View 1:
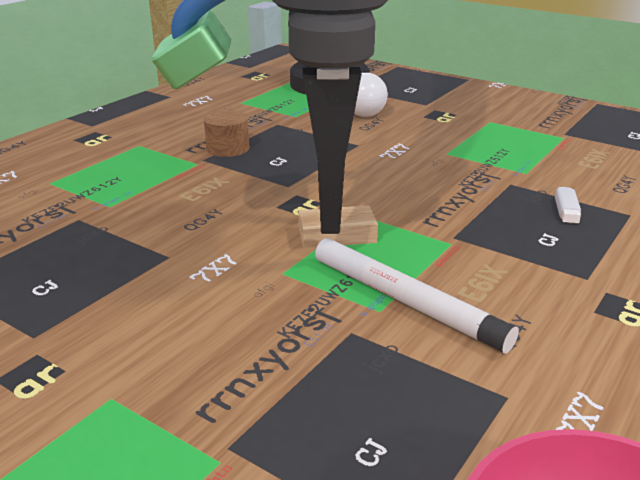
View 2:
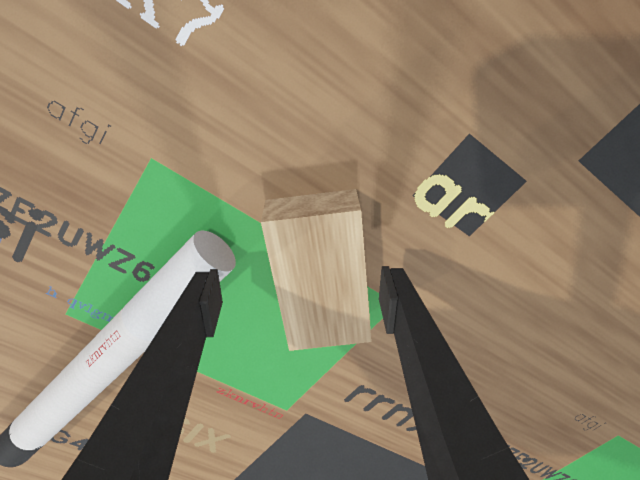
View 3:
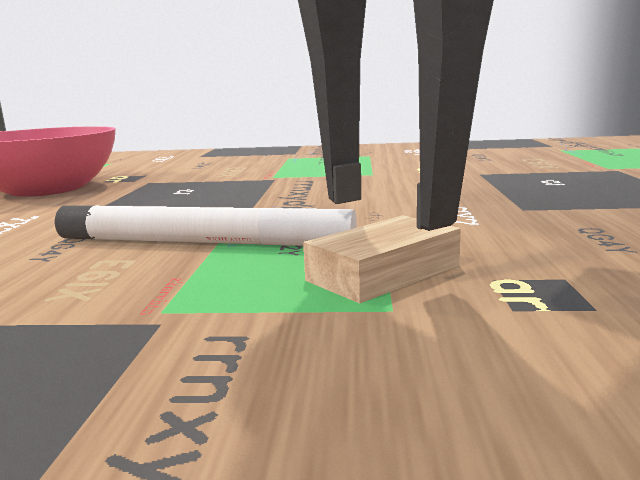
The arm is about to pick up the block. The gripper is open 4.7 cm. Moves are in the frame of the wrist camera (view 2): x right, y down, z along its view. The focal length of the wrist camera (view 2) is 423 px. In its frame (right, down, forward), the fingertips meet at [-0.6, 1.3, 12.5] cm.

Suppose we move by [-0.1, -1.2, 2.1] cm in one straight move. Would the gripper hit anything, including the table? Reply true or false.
true
